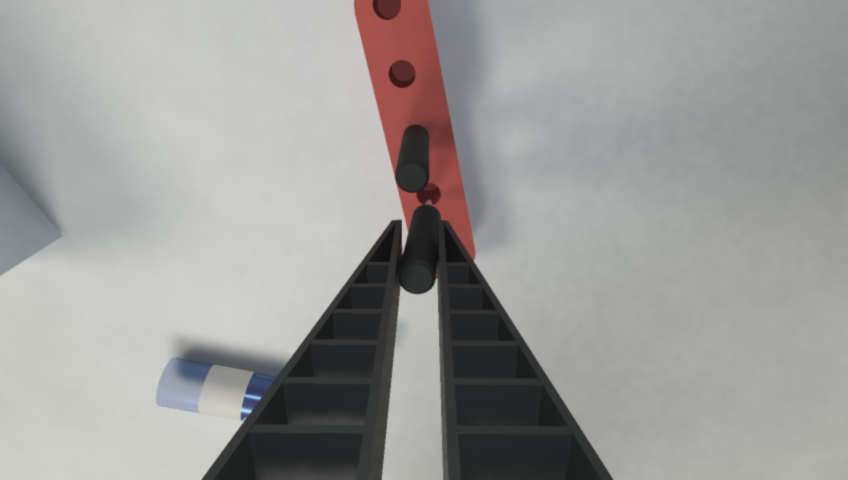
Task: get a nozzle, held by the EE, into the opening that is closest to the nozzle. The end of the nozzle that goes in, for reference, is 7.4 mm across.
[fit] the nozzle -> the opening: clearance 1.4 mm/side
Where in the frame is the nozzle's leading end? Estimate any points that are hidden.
[429, 201]

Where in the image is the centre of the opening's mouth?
[428, 194]

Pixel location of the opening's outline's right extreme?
[440, 194]

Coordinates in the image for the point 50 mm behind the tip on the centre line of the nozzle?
[421, 248]

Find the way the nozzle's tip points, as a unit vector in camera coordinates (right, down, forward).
[0.05, -0.37, 0.93]

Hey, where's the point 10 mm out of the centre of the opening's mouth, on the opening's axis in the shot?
[428, 202]

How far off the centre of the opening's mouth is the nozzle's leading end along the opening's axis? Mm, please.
5.9 mm

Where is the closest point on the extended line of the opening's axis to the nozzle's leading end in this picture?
[428, 199]

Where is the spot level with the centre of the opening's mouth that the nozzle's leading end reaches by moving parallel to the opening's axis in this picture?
[429, 196]

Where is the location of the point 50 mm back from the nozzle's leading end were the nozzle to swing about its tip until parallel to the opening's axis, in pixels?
[429, 255]

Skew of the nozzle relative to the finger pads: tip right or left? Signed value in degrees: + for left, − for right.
-3

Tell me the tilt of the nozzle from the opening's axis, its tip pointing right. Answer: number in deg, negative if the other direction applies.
3

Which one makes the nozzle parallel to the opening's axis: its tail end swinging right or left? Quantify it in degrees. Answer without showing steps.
right, 3 deg

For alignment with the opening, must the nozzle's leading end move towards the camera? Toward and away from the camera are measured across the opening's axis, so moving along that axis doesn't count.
yes

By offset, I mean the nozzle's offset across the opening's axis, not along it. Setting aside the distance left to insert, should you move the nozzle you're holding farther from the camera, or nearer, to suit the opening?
Nearer

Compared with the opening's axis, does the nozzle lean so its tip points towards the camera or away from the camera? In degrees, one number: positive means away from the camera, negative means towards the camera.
3
